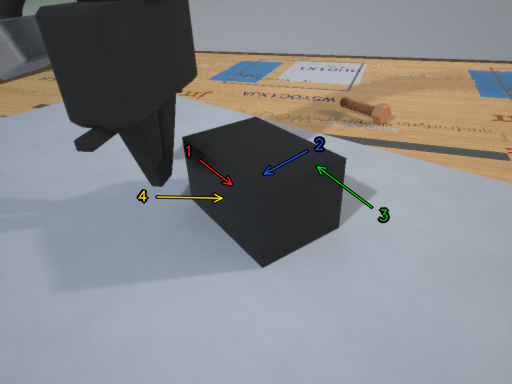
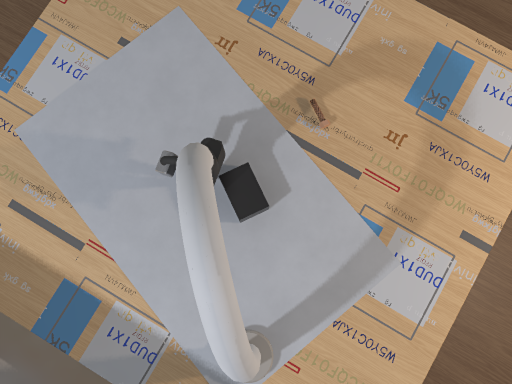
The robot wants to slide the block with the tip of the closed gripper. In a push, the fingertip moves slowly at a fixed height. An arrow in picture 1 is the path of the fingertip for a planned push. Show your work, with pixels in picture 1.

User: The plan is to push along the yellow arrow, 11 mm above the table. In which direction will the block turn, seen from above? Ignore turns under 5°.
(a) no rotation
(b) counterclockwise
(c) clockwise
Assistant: Center of mass: (258, 181)
Path: (156, 196) to (222, 198)
The line of the push goes through the center of mass.
The fingertip meets that side 40° from head-on, so it slides along it, and the force ends up left of the center of mass.
That turns it clockwise.
Answer: c
